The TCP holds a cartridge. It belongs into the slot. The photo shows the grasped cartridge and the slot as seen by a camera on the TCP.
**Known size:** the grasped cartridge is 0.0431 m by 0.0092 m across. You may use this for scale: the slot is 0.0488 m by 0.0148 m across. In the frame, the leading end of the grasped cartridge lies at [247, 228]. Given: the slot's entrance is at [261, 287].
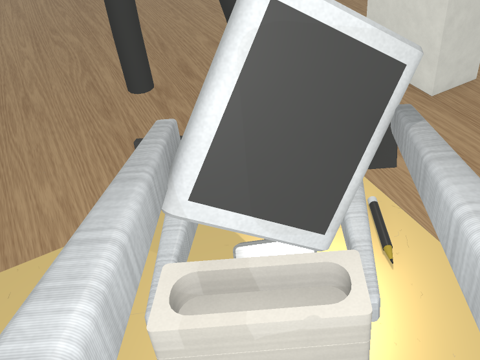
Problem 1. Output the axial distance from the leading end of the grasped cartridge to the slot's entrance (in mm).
25
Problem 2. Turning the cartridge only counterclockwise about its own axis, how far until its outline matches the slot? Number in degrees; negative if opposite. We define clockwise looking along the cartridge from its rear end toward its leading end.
-14
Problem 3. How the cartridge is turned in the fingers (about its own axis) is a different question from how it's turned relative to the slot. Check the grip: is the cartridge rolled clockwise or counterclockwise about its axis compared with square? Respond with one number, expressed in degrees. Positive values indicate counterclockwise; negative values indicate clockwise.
+19
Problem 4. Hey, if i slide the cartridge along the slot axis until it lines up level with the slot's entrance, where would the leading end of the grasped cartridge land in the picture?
[257, 300]
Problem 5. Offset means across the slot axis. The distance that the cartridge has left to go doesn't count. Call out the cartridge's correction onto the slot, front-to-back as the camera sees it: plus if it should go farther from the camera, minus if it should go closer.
+4 mm
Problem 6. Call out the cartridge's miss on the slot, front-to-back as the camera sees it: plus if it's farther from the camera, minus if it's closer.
-4 mm
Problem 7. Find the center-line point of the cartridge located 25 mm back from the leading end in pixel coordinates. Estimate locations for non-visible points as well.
[290, 131]
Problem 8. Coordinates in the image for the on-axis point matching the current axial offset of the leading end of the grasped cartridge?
[252, 215]
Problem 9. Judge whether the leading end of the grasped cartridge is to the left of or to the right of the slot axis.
left
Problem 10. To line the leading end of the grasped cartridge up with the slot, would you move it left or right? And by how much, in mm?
1 mm right
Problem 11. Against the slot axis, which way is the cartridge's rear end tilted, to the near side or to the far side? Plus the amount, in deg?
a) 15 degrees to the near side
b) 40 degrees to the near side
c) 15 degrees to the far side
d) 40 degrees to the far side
c
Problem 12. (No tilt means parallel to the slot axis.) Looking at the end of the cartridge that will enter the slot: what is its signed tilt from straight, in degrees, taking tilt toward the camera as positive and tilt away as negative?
15°
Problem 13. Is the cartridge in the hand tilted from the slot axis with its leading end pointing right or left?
left
